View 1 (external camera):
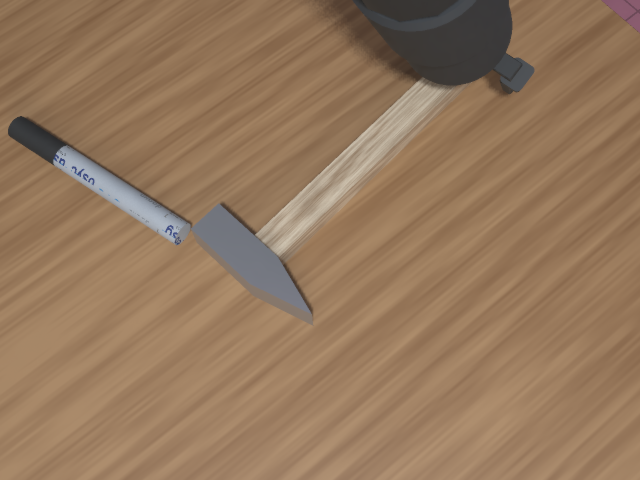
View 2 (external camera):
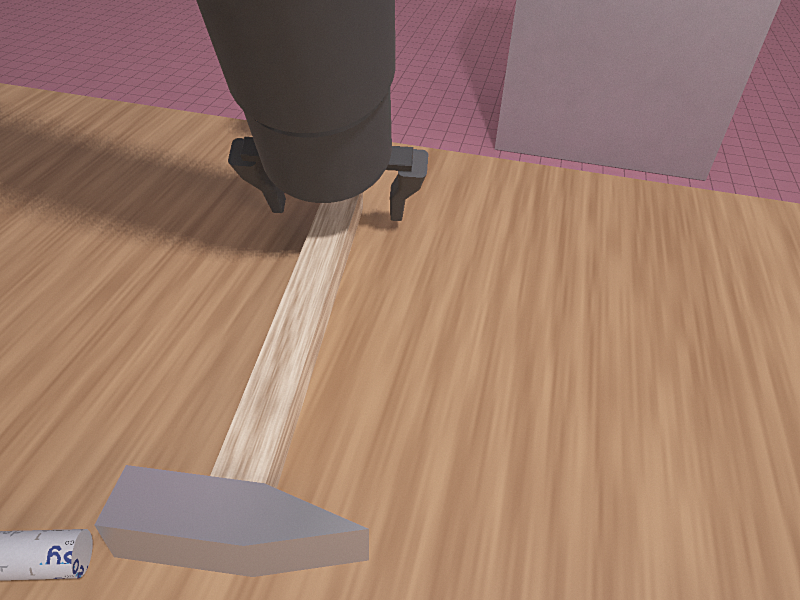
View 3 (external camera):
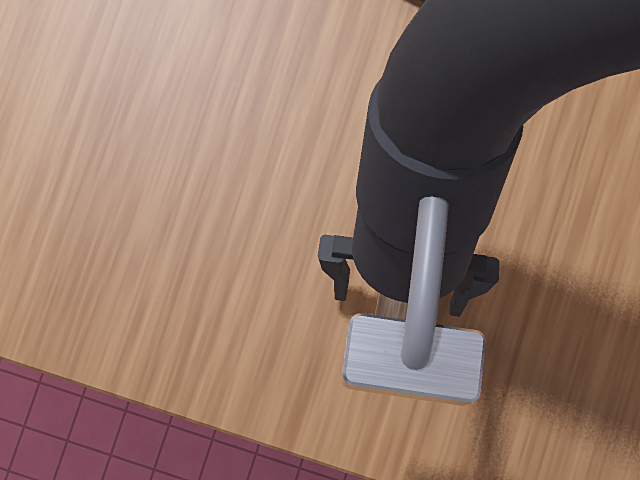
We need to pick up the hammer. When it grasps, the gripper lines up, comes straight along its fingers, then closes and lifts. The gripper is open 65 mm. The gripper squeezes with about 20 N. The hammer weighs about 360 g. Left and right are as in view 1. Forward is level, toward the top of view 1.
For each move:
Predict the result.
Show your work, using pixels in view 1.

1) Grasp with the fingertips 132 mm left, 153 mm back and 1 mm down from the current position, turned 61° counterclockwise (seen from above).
Open fingertips: (218, 287) and (318, 251)
Their height above the table: 10 mm
Way in: clear.
The fingers overlap it by 18 mm from their tips.
Width at the pads: 28 mm
Once gripped, the pads press on it about 15° from head-on.
Weight: about 360 g
Center of mass: (267, 243)
The pads can hold that.
Answer: It's held firmly, and lifts cleanly.
